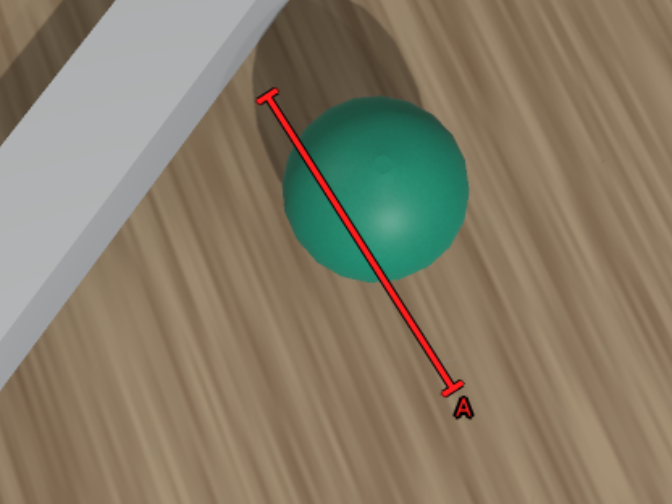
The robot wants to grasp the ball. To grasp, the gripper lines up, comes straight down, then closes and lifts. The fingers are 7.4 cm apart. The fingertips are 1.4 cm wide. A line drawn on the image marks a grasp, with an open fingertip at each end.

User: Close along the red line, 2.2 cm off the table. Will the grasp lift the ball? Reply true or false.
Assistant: true
